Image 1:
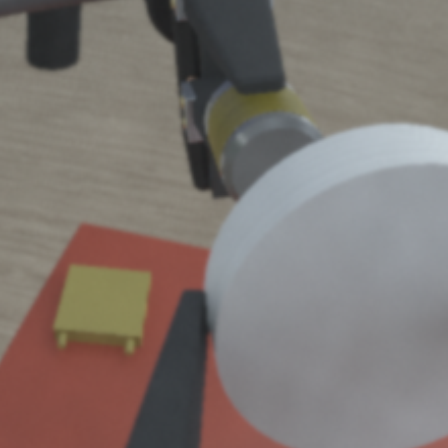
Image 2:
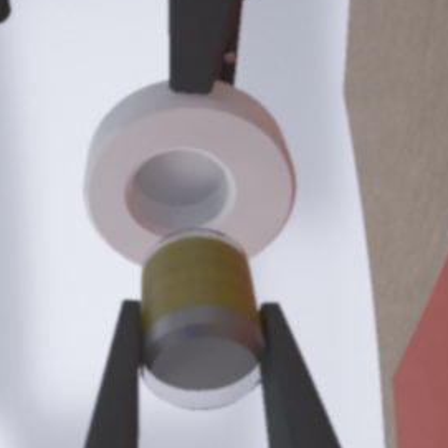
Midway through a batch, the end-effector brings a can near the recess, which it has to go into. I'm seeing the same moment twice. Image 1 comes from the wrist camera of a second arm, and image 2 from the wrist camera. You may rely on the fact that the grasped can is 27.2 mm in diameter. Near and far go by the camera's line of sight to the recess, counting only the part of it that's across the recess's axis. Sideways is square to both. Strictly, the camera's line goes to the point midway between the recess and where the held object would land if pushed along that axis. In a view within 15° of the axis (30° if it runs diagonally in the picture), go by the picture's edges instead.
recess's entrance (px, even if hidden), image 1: (366, 263)
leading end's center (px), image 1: (279, 171)
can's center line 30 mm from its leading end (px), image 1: (256, 123)
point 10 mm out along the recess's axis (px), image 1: (353, 237)
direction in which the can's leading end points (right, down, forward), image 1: [0.22, 0.61, -0.76]
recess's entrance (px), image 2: (180, 195)
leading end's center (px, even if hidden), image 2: (195, 267)
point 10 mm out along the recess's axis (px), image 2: (181, 213)
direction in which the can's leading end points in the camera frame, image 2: [0.00, -0.72, 0.69]
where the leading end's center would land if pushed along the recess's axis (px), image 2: (186, 171)
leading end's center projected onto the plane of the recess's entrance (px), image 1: (322, 275)

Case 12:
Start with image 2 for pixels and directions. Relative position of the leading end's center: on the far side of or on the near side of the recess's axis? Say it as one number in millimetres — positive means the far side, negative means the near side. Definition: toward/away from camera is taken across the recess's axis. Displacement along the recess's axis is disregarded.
-8.8

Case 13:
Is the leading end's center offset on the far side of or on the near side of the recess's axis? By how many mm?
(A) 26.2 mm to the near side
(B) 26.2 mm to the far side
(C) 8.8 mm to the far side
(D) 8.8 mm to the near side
D

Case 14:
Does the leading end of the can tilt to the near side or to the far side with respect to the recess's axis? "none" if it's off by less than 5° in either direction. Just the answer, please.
none
